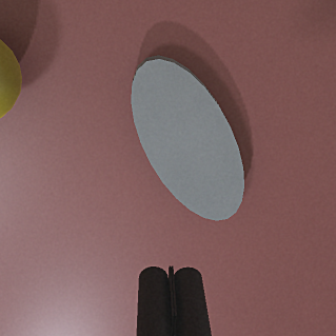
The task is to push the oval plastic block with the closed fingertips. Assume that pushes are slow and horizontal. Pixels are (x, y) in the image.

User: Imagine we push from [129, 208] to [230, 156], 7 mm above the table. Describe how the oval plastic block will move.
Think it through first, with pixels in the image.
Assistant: In the image, it goes mostly right.
The center of mass is at [189, 142].
The push's line passes below the center of mass.
Pushing right, below the center of mass, turns it counterclockwise.
Answer: It slides, and turns counterclockwise by about 45° (seen from above).
